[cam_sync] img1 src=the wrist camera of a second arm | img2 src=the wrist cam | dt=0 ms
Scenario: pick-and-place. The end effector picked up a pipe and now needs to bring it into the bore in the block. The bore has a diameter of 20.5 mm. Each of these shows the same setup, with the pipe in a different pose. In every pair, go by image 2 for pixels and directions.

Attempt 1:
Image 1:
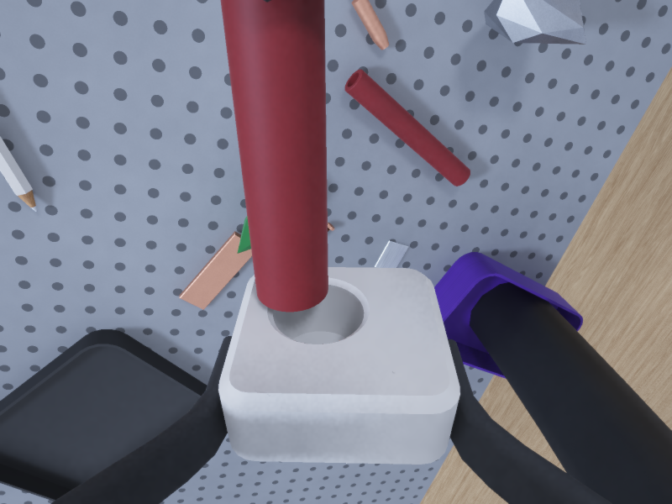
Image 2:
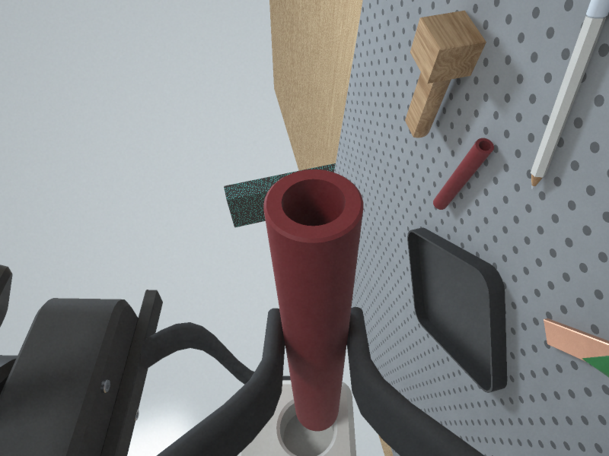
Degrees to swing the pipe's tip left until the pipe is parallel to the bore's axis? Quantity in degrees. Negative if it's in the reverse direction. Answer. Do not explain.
-1

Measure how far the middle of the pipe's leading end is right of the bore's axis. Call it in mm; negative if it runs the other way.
+4

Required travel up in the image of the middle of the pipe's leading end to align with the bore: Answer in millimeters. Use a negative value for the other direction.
-6

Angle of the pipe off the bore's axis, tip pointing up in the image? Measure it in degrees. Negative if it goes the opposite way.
0
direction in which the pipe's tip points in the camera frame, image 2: [0.03, 0.62, 0.78]

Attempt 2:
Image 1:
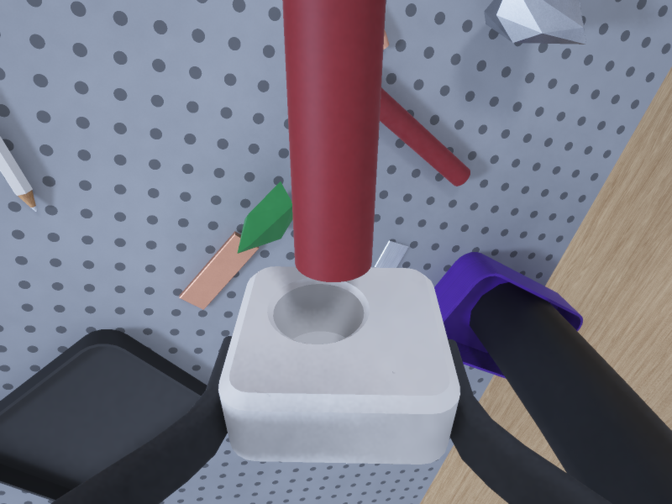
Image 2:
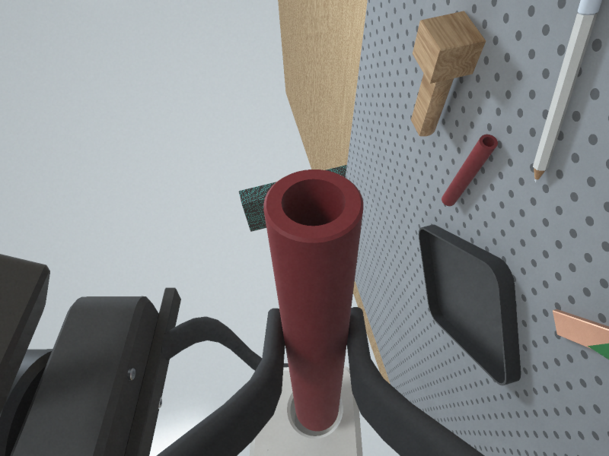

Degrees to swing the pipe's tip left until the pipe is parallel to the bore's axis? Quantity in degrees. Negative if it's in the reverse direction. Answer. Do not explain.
-4

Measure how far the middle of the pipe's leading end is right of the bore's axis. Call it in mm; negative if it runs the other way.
+1

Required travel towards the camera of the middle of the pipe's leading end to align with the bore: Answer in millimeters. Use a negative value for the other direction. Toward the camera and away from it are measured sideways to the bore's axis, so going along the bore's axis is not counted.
-4
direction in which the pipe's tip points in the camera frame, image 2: [0.03, 0.62, 0.78]
